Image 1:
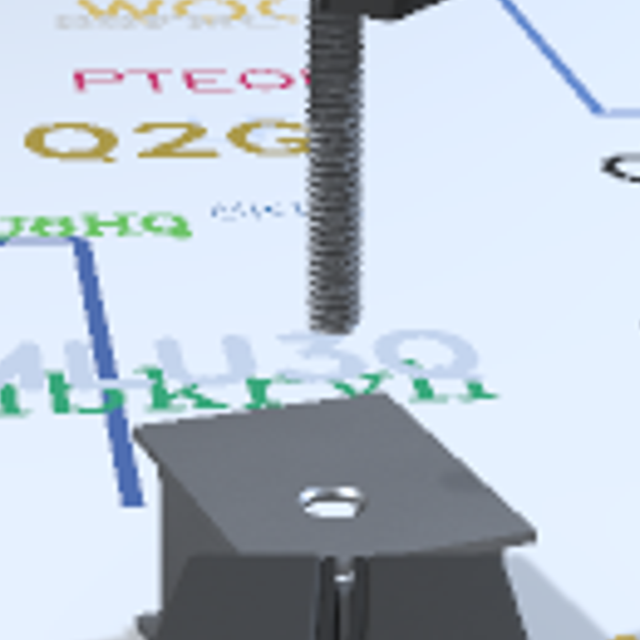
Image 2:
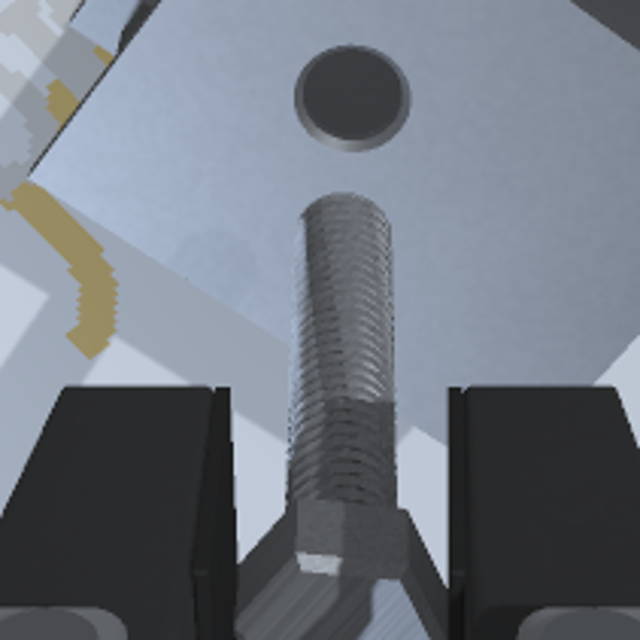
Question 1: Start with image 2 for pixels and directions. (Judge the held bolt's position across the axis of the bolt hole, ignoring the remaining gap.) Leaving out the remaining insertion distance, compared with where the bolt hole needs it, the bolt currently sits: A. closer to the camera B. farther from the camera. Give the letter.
A
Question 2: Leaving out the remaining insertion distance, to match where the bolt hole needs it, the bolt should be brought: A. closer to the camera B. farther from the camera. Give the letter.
B
